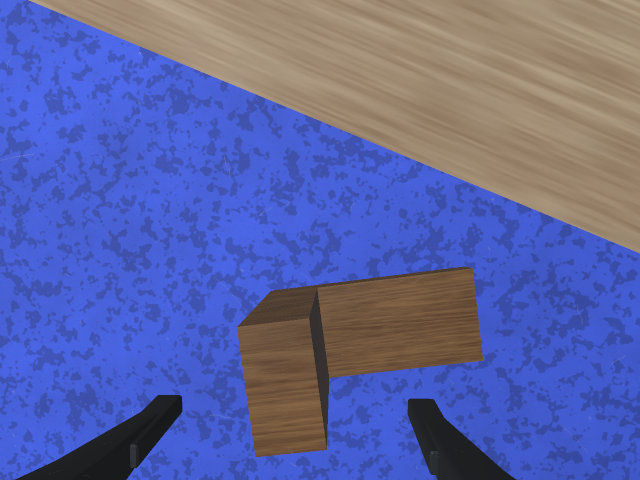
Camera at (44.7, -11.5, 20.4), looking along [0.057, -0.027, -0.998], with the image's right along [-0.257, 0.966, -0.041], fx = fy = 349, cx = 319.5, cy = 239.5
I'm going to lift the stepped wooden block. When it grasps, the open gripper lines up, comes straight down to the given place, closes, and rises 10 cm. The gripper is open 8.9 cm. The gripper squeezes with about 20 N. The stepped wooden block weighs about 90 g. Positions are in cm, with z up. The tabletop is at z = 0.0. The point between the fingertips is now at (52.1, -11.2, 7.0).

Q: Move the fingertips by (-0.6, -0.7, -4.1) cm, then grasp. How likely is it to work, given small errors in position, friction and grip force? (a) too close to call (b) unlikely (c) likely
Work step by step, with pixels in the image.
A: Open fingertips: (206, 348) and (380, 350)
Their height above the table: 2.9 cm
Way in: clear.
The fingers overlap it by 4.4 cm from their tips.
Width at the pads: 2.8 cm
Once gripped, the pads press on it about 5° from head-on.
Weight: about 90 g
Center of mass: (327, 343), 1.5 cm horizontally from the middle of where it's gripped
The pads can hold that.
Answer: c

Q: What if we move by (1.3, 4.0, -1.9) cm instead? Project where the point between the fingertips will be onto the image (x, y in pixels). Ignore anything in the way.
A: (378, 435)
